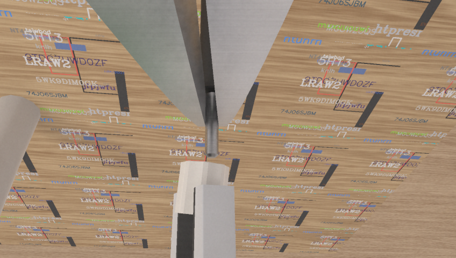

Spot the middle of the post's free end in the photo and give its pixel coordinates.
(211, 157)

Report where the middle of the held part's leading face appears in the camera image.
(205, 164)

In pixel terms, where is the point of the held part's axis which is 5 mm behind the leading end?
(203, 176)

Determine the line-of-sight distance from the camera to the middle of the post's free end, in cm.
15.0 cm

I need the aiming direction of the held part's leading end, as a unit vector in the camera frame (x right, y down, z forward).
[0.09, -0.97, 0.23]

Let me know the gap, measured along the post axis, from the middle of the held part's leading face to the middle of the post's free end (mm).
3.4 mm

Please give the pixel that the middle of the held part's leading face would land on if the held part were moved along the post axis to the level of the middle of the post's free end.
(205, 156)

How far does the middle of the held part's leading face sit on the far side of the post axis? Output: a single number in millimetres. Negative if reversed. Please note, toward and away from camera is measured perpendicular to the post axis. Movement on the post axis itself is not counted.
-1.9

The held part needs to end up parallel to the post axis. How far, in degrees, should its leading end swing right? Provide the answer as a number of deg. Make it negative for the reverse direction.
-5.2

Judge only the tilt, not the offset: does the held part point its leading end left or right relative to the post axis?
right

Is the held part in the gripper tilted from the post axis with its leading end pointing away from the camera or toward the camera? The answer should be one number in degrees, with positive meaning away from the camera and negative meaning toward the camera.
-2.5

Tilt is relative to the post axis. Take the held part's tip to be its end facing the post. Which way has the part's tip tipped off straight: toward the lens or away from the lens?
Toward the lens, by 2.5°.
